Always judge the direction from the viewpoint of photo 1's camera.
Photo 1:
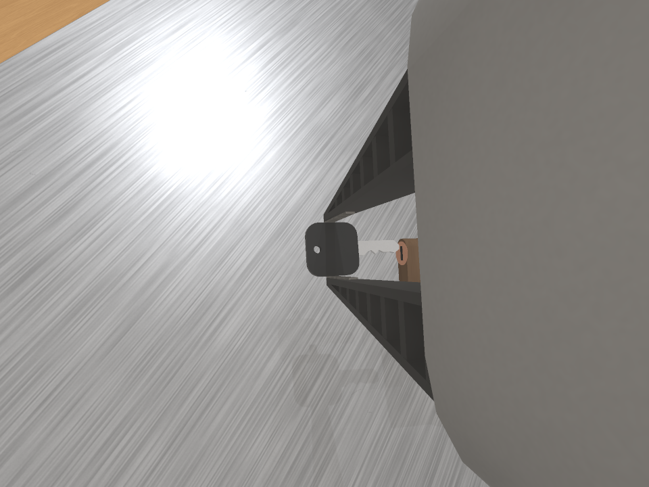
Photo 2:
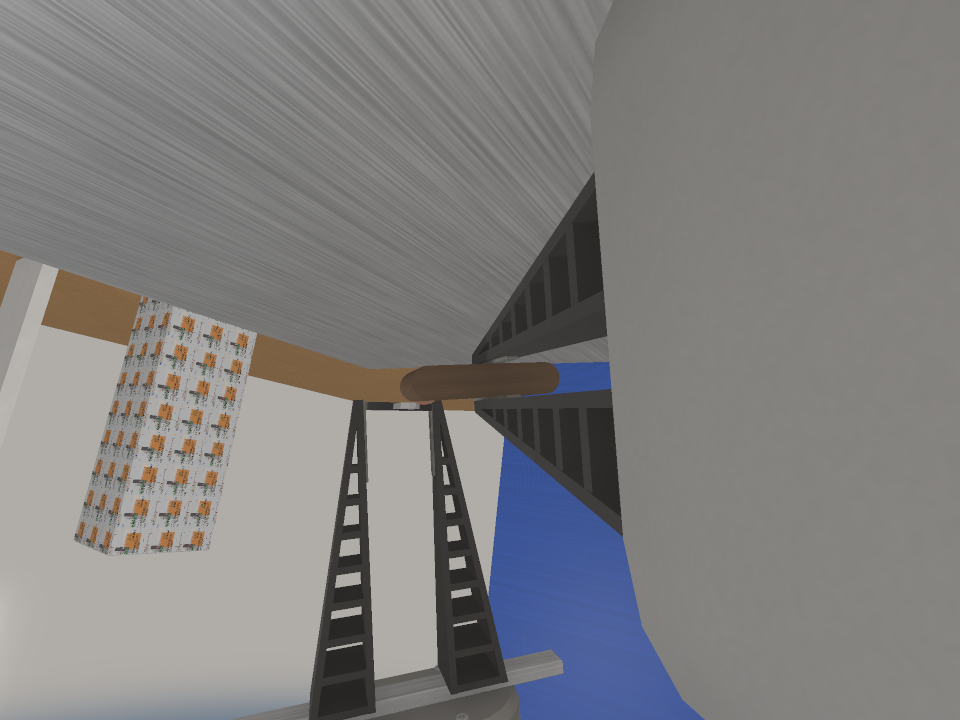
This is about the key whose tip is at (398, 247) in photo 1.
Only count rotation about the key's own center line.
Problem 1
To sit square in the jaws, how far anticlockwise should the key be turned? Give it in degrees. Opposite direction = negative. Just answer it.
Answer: -4.3
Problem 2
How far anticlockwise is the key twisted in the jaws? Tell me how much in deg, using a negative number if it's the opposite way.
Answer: 4.3
